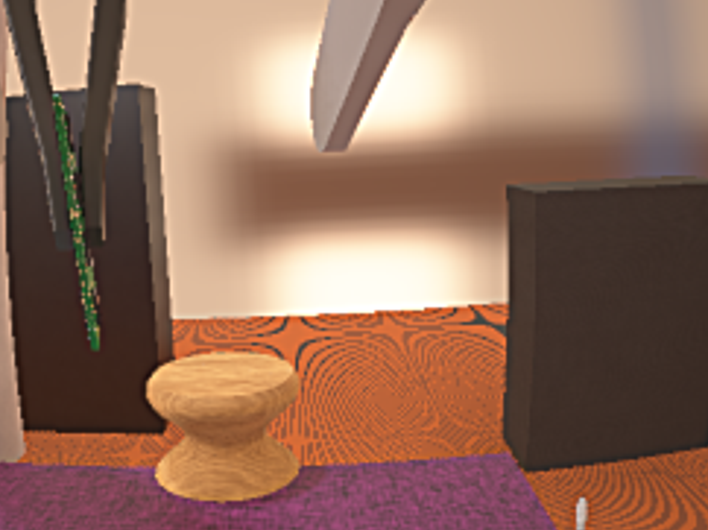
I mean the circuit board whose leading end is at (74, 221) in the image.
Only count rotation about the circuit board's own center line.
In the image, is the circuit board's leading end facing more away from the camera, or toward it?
Toward
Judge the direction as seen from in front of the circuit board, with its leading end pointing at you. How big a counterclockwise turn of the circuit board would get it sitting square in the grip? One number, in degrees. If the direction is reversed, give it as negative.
-4
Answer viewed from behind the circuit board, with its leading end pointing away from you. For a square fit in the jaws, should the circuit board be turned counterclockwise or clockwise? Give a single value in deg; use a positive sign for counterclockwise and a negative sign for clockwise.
4
